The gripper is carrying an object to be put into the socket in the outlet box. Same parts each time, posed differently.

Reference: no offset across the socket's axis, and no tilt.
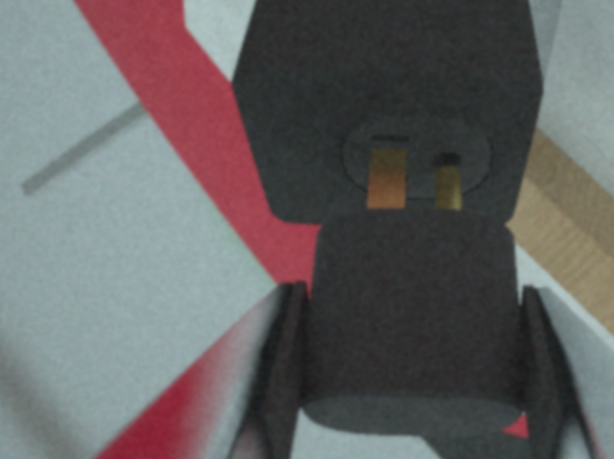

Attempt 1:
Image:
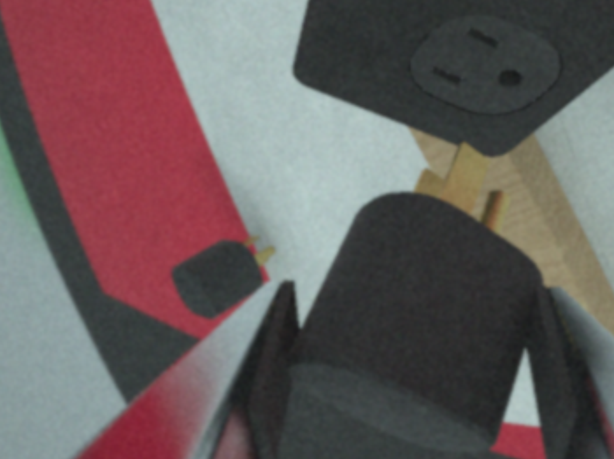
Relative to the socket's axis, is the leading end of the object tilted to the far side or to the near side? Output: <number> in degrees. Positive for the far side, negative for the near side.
4.7

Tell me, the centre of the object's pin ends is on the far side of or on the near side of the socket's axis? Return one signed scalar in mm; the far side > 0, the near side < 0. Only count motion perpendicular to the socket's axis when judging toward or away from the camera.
9.5

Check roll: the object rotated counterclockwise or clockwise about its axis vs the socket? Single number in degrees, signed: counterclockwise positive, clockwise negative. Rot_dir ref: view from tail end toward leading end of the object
-1.9

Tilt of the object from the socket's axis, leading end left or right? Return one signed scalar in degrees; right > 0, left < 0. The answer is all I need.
16.8
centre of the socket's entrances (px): [485, 68]
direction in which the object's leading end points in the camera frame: [0.33, -0.74, 0.59]

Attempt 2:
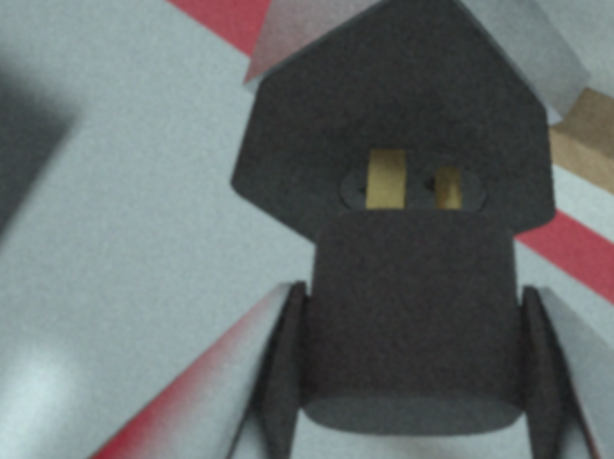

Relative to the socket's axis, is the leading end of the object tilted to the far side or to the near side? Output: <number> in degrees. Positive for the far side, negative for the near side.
-0.7

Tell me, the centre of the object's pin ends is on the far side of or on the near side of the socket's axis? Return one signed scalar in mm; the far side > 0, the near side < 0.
-9.0

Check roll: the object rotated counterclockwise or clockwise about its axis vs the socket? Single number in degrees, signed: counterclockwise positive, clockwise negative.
-36.7

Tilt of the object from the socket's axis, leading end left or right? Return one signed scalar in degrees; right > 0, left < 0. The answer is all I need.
-2.5
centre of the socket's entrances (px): [412, 195]
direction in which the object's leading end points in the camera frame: [0.02, -0.79, 0.62]

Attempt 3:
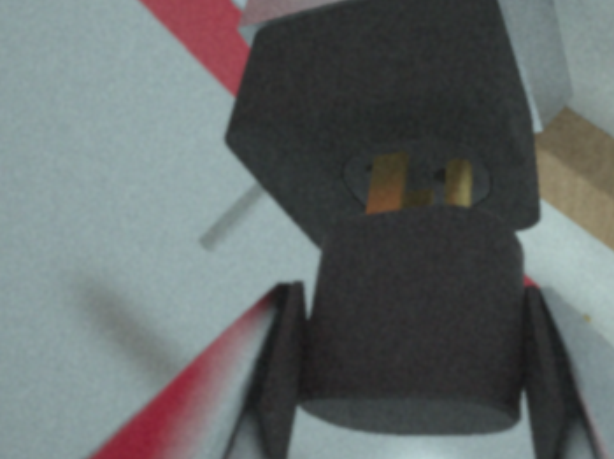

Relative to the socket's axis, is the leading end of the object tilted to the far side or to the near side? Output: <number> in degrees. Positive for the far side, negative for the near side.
-1.1

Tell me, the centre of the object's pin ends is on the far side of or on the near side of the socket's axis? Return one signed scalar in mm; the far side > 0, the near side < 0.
-6.1

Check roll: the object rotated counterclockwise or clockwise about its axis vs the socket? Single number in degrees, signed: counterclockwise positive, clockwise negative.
4.5

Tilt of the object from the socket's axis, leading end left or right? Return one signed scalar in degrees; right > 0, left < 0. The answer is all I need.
2.7
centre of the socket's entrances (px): [417, 181]
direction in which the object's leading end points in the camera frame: [0.09, -0.80, 0.59]

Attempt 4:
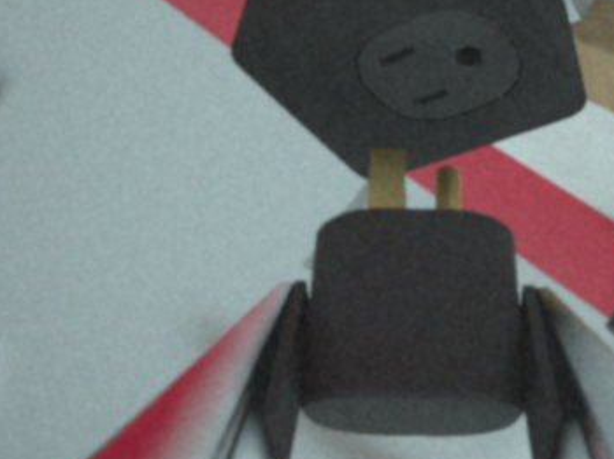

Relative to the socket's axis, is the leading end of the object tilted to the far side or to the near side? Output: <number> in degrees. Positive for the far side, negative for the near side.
-0.1

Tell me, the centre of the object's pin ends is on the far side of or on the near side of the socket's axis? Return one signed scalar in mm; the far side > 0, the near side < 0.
15.7

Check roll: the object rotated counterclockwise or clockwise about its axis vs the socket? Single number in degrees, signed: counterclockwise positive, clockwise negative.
-30.9

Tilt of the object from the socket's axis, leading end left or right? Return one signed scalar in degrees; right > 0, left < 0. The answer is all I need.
0.0
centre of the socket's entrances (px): [439, 69]
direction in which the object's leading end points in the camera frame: [0.01, -0.79, 0.61]

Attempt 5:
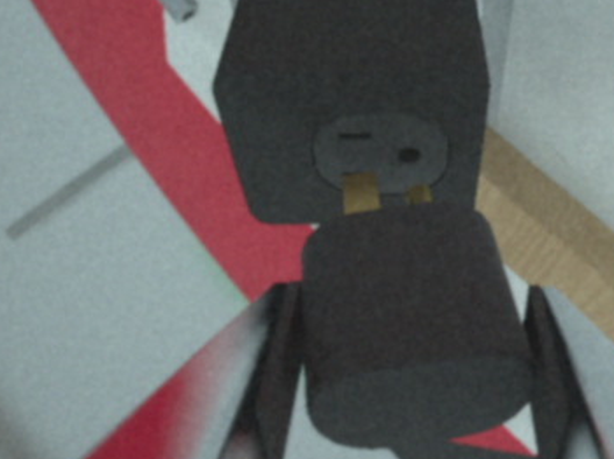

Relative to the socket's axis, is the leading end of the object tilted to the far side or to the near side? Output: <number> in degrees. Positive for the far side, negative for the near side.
10.1

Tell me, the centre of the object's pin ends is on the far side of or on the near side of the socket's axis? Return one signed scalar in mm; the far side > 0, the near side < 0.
-1.7

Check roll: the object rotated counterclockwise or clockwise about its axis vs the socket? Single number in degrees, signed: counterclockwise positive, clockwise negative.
3.2

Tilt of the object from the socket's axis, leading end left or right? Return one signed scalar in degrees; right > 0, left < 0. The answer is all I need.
-6.2
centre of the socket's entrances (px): [380, 157]
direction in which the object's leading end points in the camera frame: [-0.14, -0.61, 0.78]
